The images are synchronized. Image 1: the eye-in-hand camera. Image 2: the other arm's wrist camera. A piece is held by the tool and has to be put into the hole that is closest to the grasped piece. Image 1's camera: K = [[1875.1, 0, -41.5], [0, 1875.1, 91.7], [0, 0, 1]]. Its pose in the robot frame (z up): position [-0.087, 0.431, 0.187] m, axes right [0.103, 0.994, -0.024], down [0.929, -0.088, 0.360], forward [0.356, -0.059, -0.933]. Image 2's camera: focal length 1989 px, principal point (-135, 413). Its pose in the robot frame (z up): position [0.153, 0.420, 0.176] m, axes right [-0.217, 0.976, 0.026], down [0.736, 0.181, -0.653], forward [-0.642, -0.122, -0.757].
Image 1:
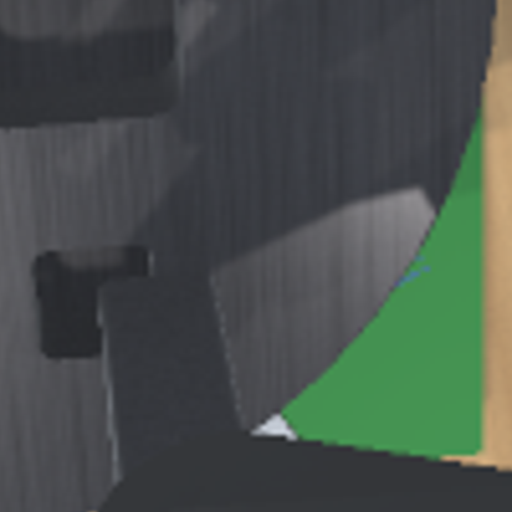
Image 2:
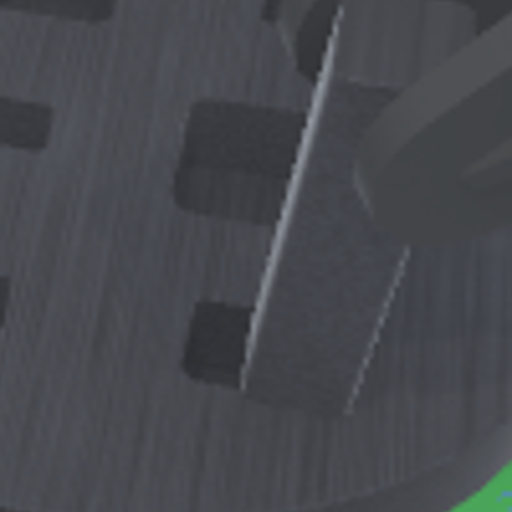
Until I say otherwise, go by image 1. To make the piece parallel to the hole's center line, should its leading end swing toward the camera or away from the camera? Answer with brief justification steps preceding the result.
If it were straight, the piece would be seen about 28° from end-on
It's seen about 36° from end-on
Its rear end leans 36 - 28 = 8° away from the camera, so its leading end points toward the camera
=> Away
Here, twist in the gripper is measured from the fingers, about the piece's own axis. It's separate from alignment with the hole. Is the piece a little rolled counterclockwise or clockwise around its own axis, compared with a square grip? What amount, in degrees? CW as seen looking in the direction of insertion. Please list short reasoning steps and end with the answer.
Across its leading end, its midline runs from (101, 326) to (216, 317)
Square in the fingers, that would run from (109, 347) to (209, 296)
So it's rolled about 27° clockwise
=> Clockwise, 27 degrees
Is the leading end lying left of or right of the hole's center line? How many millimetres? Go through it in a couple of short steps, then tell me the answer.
Leading end at (158, 322), hole at (95, 302)
Gap along the axis ≈ 0.9 mm
Pushed straight in, it lands at (157, 317)
Its miss has a component of 60.3 px right
Scale that way ≈ 9.98 px/mm
Offset = 60.3 / 9.98 = 6.0 mm
=> Right, 6.0 mm
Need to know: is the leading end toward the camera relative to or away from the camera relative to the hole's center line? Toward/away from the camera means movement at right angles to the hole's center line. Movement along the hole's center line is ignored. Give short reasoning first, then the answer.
Image 1: leading end at (158, 322), hole at (95, 302)
Image 2: leading end at (299, 366), hole at (242, 347)
Let g be the gap along the axis, d the offset away from image 1's camera, and s the offset to the right in image 1
s ≈ 6.0 mm
In image 1 it looks 2.4 mm out along the axis: 0.46 g + 0.89 d - 0.03 s = 2.4
In image 2 it looks -0.6 mm out along the axis: 0.7 g - 0.71 d + 0.09 s = -0.6
Solving: g = 0.9 mm, d = 2.5 mm
=> Away
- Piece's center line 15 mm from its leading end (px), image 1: (172, 415)
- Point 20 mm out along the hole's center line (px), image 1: (105, 405)
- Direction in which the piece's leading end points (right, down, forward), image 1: [0.01, -0.48, 0.88]
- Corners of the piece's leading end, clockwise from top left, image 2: (252, 314), (359, 334), (348, 421), (238, 400)
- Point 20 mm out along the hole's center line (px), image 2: (276, 212)
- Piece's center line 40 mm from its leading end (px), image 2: (381, 112)
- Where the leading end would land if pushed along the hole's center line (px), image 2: (298, 372)
